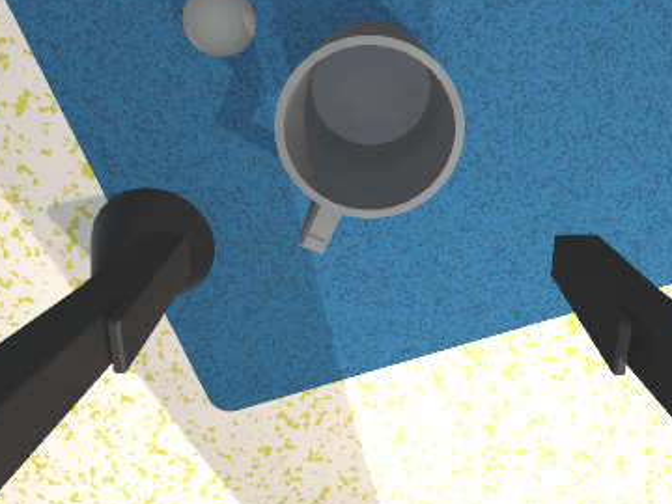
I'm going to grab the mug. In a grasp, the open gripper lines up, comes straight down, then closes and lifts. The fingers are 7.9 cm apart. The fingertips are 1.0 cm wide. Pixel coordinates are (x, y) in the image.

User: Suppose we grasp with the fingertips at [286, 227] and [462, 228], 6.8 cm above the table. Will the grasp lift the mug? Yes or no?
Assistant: Yes
